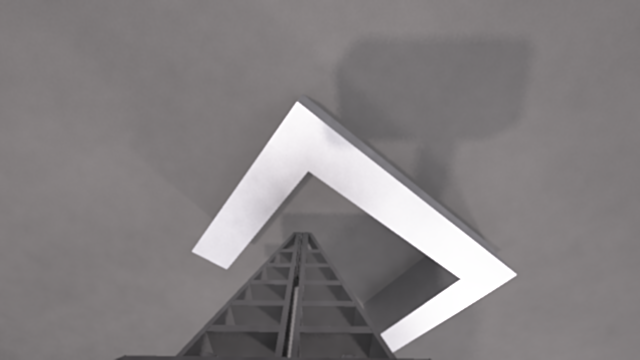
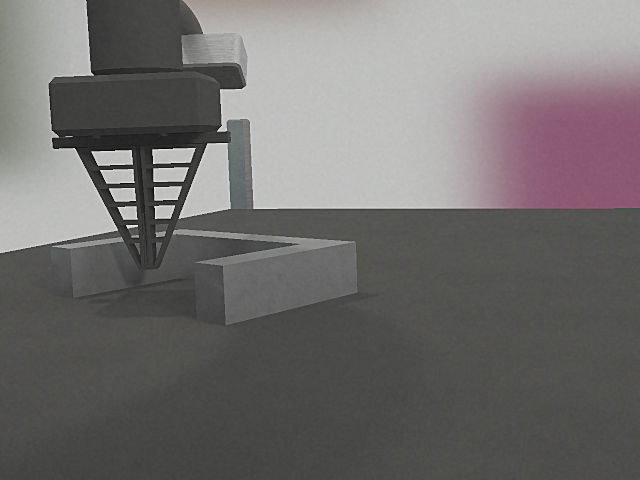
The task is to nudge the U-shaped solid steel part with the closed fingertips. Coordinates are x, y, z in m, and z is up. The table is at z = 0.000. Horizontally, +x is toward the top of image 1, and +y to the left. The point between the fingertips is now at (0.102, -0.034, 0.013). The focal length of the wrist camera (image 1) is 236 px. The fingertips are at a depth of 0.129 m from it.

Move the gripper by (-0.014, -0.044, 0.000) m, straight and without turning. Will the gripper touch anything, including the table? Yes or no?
No
